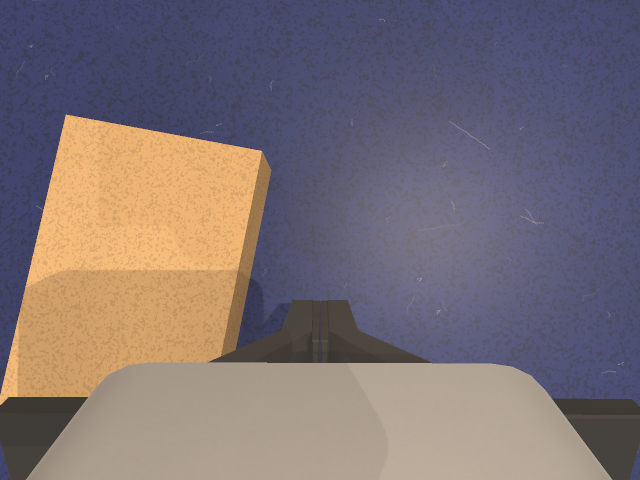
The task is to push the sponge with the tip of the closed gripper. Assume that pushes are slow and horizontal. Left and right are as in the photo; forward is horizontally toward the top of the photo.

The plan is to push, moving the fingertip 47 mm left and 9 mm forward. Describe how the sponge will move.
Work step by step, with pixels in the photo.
The push goes from (320, 315) to (181, 290).
In the photo, it goes mostly left.
The center of mass is at (147, 283). Projected to the push's height, it's at (141, 284).
The push's line passes through the center of mass.
Pushing left, through the center of mass, slides it with almost no turn.
Answer: It slides along with almost no turn.

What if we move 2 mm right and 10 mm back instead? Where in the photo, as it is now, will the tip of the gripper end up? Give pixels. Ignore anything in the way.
(326, 346)

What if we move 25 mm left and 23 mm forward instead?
(245, 247)

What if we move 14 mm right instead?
(362, 315)

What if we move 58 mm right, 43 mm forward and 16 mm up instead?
(505, 181)

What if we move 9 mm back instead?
(319, 341)
